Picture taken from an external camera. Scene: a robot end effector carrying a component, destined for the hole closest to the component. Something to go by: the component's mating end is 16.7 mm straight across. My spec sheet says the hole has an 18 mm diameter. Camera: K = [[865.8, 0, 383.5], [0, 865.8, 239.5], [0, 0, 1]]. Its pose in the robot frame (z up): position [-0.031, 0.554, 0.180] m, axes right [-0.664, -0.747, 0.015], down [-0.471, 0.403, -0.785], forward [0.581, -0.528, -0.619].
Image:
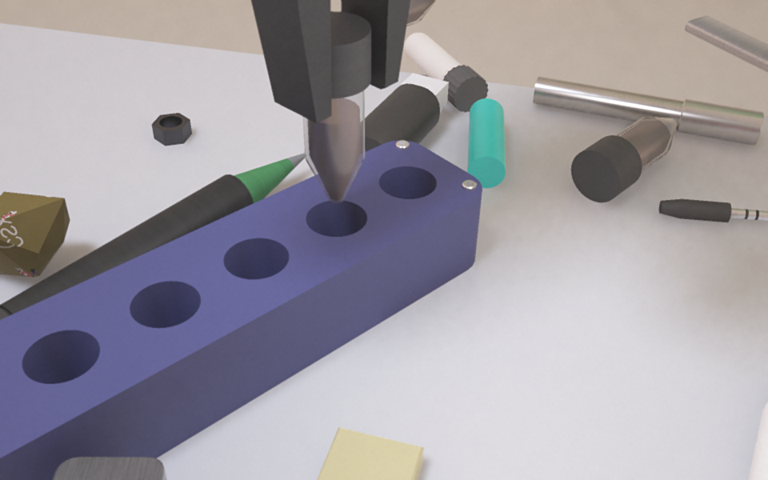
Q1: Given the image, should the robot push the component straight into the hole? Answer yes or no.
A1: Yes. It's lined up and straight, so guide it straight in.

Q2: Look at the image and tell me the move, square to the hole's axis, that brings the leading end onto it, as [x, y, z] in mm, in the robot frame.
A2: [0.0, 0.0, 0.0]

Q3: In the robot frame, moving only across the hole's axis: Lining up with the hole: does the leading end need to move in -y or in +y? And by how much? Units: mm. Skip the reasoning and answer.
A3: 0.0 mm

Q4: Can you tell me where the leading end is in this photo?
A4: (336, 199)

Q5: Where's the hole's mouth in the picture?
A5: (336, 218)

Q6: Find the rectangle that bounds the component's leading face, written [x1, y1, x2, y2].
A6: [329, 194, 343, 203]

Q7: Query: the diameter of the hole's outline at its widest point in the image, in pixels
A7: 61 px

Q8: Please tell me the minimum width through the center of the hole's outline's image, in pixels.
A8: 37 px

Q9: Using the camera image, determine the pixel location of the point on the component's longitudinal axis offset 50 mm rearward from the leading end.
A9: (331, 38)

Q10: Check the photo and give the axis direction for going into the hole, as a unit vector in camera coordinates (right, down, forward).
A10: [-0.01, 0.78, 0.62]

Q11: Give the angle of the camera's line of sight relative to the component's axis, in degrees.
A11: 54 degrees

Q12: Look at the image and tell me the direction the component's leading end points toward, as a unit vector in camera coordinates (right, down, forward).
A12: [-0.01, 0.78, 0.62]

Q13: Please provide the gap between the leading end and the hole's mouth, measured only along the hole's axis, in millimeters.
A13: 6.8 mm

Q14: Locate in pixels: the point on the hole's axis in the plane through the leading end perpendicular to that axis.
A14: (336, 199)

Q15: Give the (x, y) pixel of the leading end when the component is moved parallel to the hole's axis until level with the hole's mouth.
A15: (336, 218)
